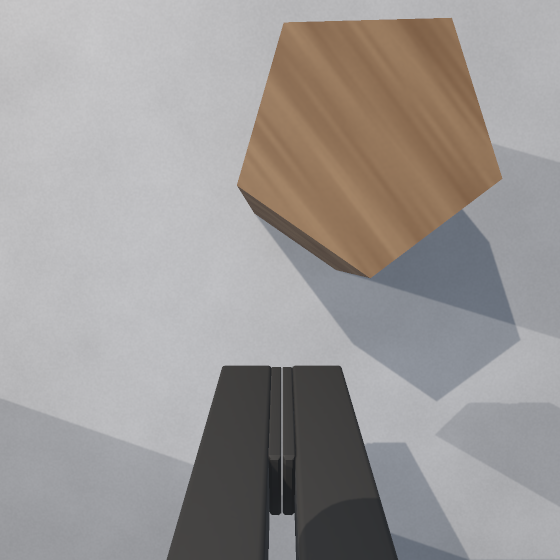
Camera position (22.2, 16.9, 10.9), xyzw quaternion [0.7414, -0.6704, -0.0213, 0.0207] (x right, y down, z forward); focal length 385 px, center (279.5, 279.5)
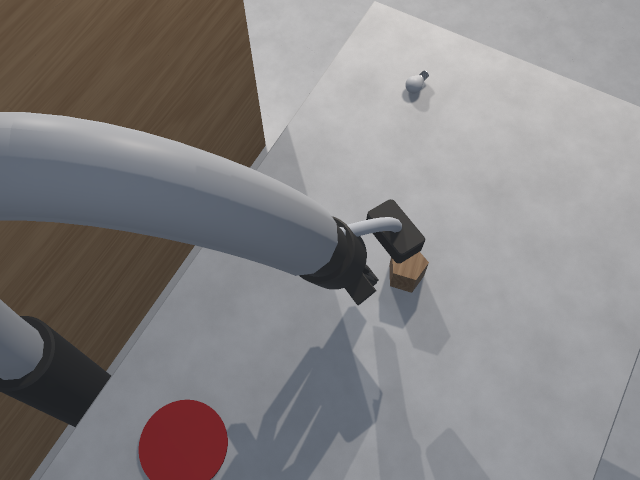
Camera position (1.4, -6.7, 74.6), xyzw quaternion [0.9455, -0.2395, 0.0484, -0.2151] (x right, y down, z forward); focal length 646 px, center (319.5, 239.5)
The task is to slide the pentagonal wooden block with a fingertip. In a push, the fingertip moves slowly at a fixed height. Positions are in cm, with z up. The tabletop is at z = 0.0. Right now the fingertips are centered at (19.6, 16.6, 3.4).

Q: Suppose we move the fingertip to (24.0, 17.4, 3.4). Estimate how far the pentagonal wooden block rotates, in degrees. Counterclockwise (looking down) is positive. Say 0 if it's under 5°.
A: -25
